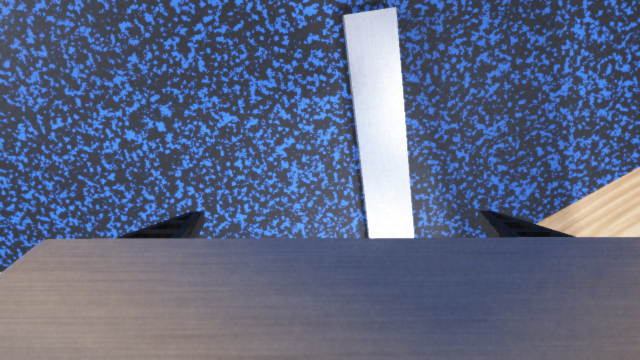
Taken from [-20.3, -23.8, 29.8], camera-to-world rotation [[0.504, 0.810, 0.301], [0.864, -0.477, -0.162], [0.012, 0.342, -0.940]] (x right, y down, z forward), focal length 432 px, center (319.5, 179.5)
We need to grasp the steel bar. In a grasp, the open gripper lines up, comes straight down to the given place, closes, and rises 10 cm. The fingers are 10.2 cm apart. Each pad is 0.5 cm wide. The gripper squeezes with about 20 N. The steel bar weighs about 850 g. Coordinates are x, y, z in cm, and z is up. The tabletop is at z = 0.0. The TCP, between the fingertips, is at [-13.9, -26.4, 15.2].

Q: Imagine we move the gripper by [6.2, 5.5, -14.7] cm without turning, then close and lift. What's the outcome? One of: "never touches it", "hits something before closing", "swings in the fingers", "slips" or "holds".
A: hits something before closing

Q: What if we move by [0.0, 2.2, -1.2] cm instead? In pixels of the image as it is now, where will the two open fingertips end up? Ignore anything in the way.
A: [257, 178] and [517, 177]

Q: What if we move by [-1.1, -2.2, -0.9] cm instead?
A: [147, 211] and [406, 210]
